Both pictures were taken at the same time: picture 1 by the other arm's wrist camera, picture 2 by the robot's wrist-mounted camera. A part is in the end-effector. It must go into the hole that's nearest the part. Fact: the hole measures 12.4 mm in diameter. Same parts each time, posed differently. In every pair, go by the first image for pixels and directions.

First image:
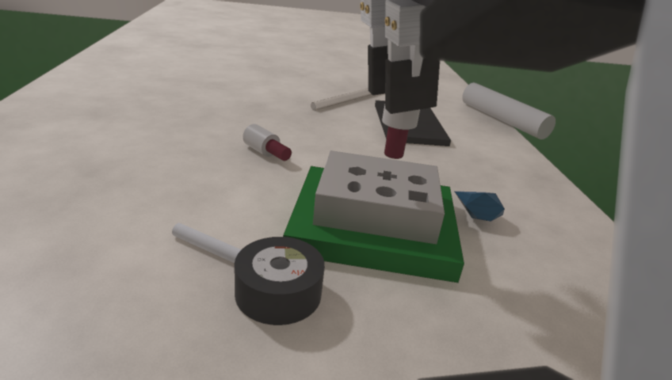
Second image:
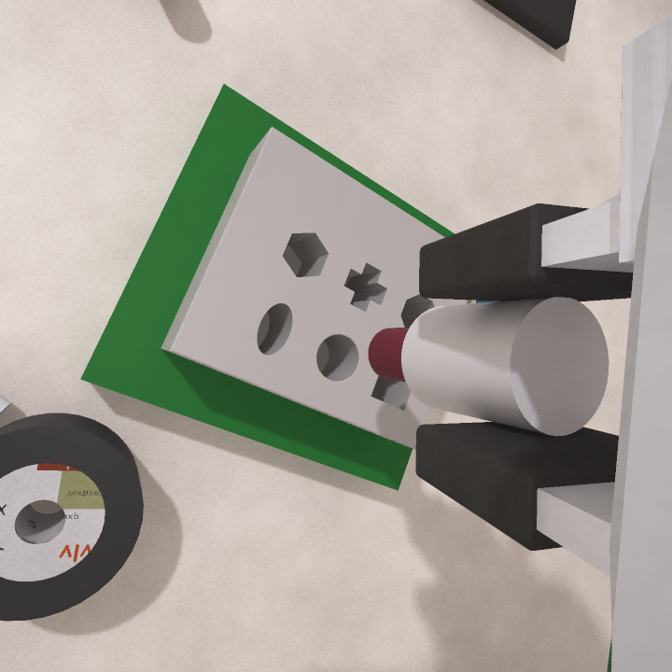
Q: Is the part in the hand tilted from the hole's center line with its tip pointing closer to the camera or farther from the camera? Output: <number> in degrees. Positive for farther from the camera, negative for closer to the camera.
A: 0

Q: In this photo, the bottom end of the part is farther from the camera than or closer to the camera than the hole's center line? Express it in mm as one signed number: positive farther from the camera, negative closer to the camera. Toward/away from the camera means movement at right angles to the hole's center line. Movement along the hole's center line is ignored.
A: 2.6

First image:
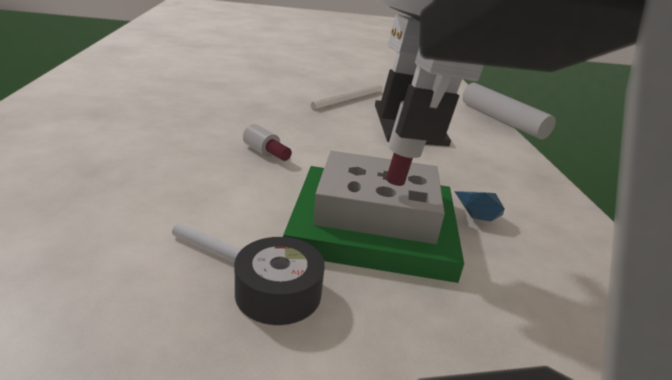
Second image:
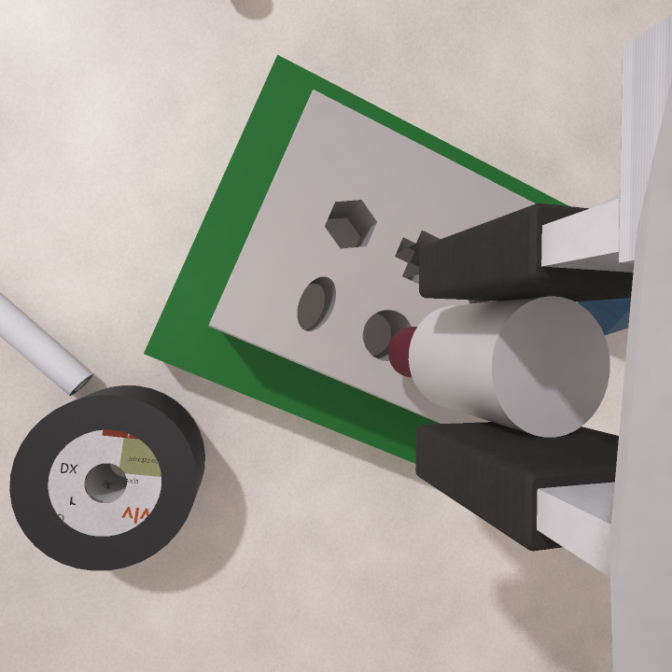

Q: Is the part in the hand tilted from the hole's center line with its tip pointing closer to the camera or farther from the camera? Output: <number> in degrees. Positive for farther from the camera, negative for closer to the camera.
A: -4

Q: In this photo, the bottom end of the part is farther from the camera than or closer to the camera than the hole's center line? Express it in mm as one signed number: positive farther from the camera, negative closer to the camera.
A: -1.8

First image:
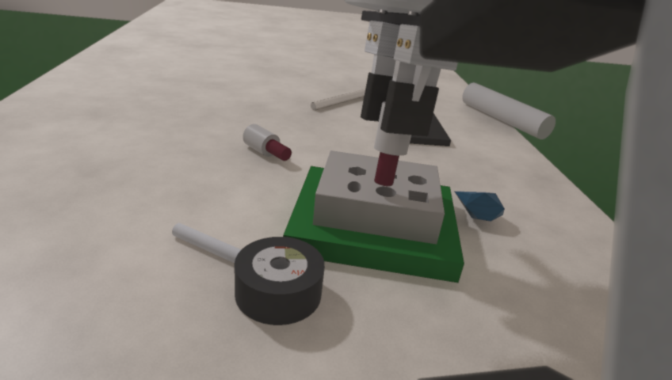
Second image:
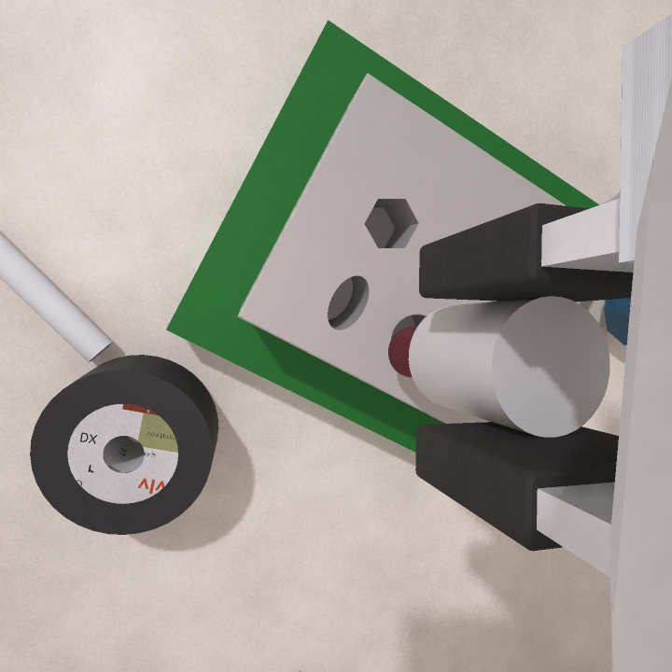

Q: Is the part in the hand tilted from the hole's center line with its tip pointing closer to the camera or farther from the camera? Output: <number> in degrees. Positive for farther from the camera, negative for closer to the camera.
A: -11

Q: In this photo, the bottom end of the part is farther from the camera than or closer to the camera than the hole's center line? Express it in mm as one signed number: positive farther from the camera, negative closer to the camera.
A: -3.1

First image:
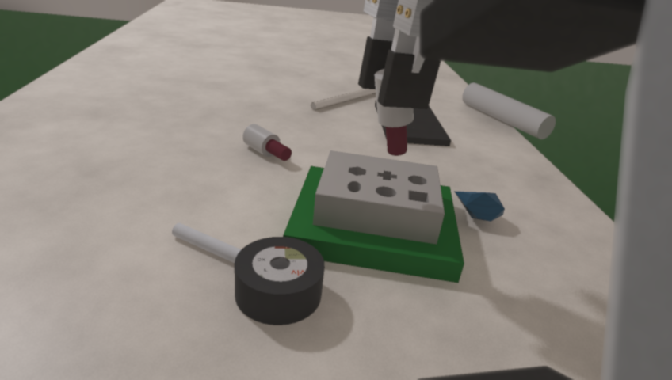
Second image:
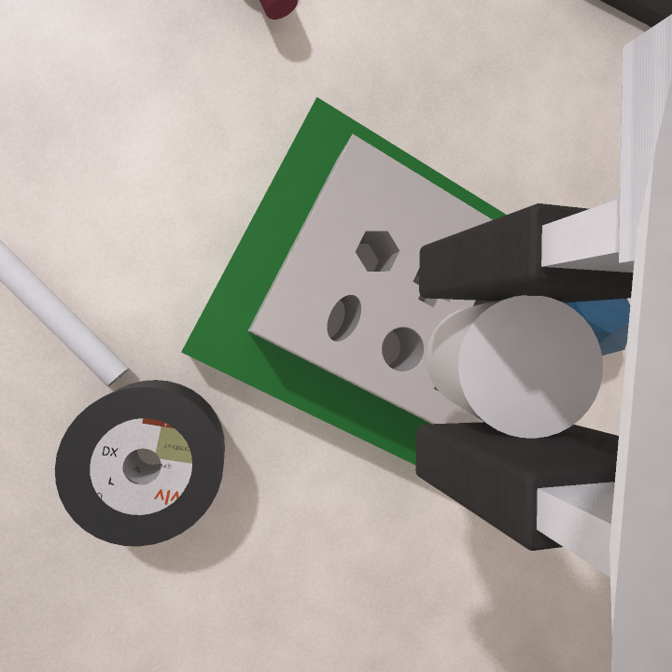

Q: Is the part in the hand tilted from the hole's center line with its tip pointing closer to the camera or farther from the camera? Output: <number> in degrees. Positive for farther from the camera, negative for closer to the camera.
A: 6

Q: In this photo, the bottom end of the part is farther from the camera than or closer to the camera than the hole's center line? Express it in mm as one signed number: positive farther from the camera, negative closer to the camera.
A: 1.3

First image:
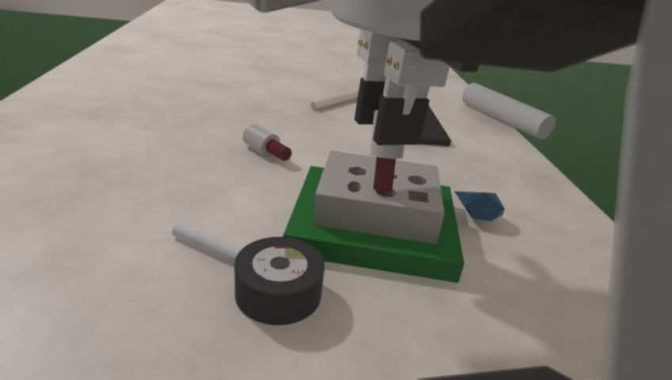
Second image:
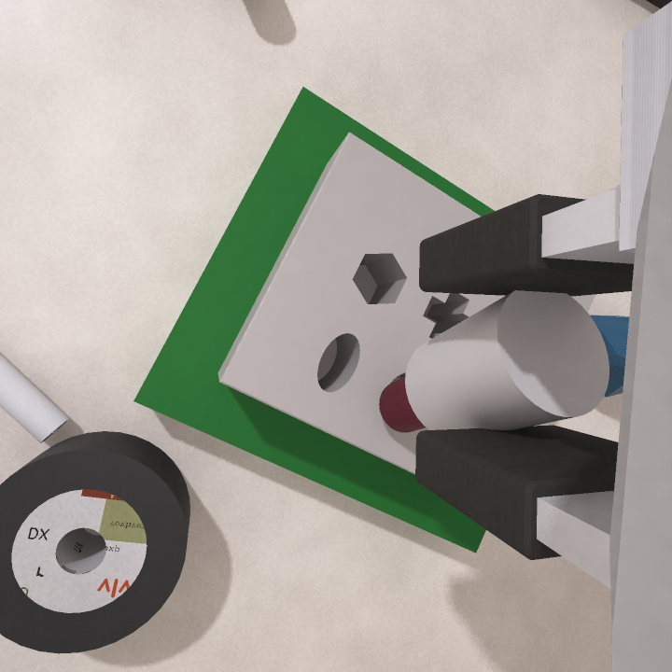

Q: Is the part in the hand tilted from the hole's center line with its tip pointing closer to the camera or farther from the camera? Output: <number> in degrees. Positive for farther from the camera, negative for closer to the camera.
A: -20

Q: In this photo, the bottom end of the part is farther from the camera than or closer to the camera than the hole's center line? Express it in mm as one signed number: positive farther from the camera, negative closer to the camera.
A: -2.7

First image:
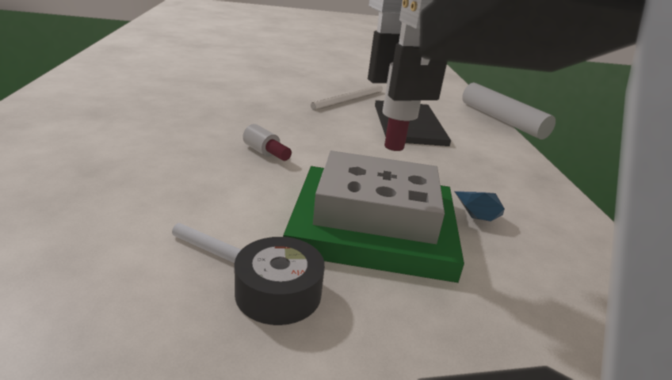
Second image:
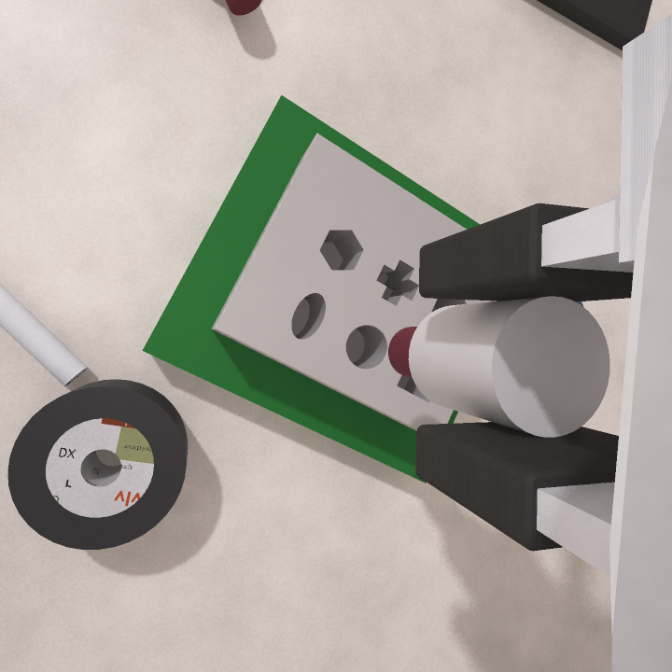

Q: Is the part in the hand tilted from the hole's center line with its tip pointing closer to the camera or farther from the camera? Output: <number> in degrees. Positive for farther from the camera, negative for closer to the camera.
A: 0

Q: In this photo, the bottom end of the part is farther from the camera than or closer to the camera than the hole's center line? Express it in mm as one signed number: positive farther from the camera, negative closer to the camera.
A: 0.0
